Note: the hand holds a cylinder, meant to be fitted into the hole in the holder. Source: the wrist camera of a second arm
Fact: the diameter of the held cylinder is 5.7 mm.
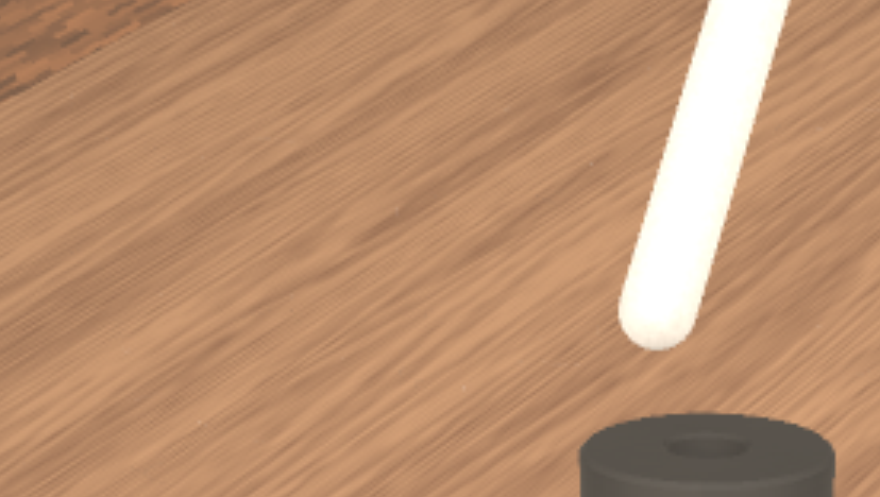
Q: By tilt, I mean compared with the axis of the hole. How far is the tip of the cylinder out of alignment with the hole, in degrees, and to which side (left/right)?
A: 16 degrees, left

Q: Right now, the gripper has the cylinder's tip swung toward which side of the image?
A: Left

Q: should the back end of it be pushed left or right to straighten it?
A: left

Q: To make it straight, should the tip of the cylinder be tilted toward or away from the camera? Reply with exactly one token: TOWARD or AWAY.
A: AWAY

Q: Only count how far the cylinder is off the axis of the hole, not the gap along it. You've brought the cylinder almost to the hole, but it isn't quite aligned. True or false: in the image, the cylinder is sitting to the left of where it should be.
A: True

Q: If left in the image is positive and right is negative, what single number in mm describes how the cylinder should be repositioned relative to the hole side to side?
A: -4 mm

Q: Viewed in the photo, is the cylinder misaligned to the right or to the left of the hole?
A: Left

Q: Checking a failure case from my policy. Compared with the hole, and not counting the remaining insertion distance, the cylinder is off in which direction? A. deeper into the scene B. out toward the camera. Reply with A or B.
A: A

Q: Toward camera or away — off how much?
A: 3 mm away from the camera.

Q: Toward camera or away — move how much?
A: 3 mm toward the camera.
